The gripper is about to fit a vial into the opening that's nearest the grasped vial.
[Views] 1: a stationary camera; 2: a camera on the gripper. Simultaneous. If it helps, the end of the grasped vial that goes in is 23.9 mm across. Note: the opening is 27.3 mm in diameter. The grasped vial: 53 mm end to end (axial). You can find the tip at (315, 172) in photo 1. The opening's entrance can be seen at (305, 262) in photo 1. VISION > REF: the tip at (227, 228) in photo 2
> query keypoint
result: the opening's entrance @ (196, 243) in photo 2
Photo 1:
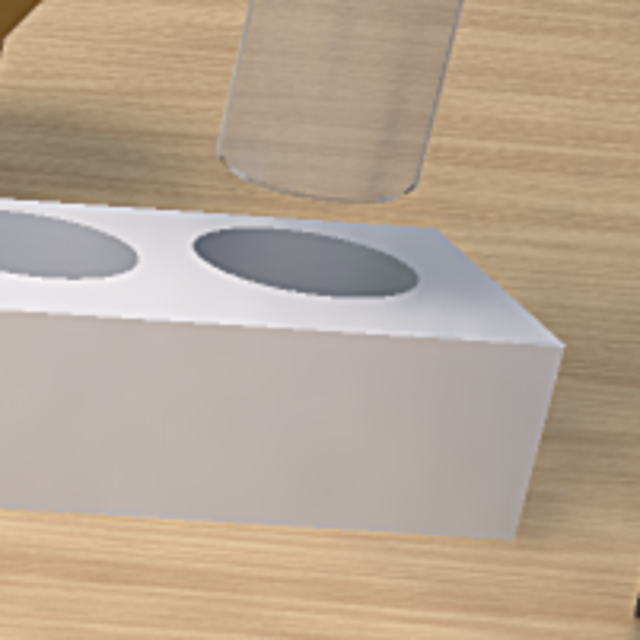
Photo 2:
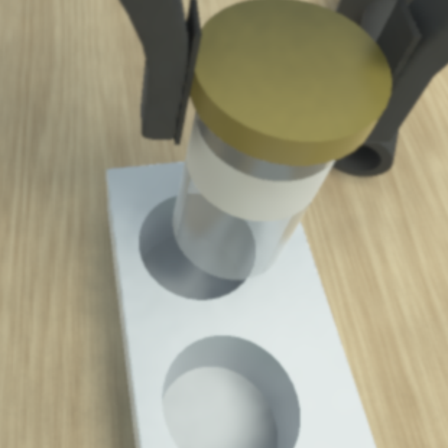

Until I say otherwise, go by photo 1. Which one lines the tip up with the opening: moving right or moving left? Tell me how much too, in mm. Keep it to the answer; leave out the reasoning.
1 mm right

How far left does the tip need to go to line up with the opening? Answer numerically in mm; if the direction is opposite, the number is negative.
-1

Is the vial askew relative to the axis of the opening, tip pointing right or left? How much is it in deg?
1° left

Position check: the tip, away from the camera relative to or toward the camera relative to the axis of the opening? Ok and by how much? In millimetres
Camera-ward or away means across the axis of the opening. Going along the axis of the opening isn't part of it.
6 mm toward
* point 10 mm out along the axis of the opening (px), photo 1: (323, 182)
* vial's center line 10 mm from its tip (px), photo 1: (334, 91)
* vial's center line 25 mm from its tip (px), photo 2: (251, 165)
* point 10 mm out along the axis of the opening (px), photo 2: (200, 223)
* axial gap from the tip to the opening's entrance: 13 mm
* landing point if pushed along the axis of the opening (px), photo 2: (220, 253)
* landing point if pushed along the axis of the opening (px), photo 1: (292, 273)

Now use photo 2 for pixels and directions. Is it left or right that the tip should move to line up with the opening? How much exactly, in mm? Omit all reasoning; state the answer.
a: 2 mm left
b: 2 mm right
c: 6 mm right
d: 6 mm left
d
